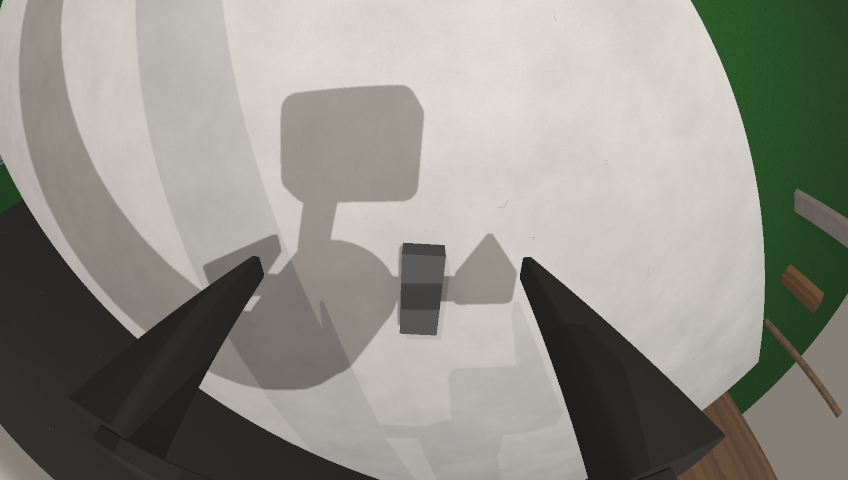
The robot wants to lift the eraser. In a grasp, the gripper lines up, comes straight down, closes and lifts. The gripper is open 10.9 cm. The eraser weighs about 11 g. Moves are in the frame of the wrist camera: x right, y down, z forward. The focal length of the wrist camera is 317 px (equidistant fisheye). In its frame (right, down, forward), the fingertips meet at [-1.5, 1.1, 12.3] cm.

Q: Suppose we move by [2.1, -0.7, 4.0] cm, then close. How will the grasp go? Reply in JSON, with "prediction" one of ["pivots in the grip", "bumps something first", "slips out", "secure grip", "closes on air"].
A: {"prediction": "secure grip"}

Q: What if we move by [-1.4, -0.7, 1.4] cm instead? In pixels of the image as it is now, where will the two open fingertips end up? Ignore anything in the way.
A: [251, 248] and [482, 248]

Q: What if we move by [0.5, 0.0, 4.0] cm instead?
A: [305, 261] and [508, 261]

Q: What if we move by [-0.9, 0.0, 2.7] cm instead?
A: [272, 261] and [487, 262]

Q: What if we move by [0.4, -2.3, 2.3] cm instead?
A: [291, 215] and [515, 214]

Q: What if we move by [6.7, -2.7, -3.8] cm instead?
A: [414, 182] and [705, 197]

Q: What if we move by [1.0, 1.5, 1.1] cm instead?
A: [292, 298] and [533, 299]

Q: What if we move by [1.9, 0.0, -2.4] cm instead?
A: [275, 272] and [591, 271]

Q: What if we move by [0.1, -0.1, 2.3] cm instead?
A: [284, 260] and [508, 260]
